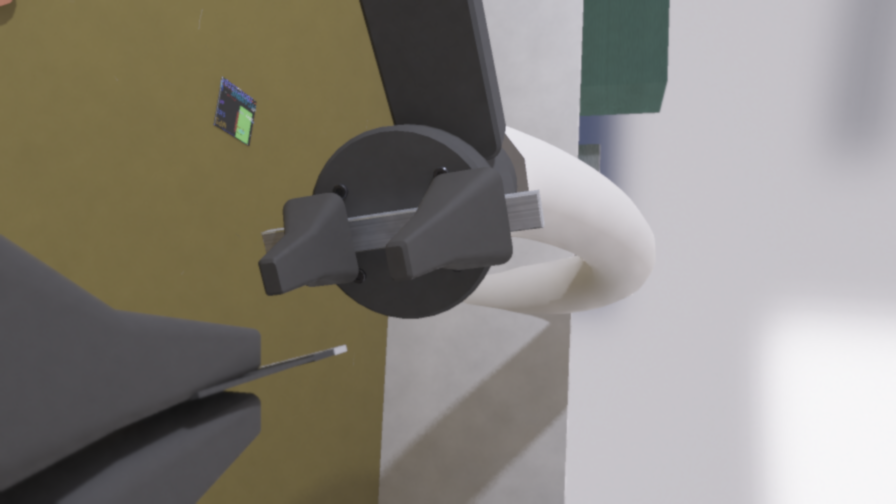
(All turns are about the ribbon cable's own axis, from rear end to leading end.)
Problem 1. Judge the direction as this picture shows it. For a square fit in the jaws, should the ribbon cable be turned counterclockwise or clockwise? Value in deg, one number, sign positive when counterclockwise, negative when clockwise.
-16
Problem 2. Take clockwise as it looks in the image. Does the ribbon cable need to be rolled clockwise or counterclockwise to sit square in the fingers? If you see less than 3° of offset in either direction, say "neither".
clockwise
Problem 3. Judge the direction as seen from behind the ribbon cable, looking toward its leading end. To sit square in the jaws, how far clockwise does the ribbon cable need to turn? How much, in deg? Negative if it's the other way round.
+16
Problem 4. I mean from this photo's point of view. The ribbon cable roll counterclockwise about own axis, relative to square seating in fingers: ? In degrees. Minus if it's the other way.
+16
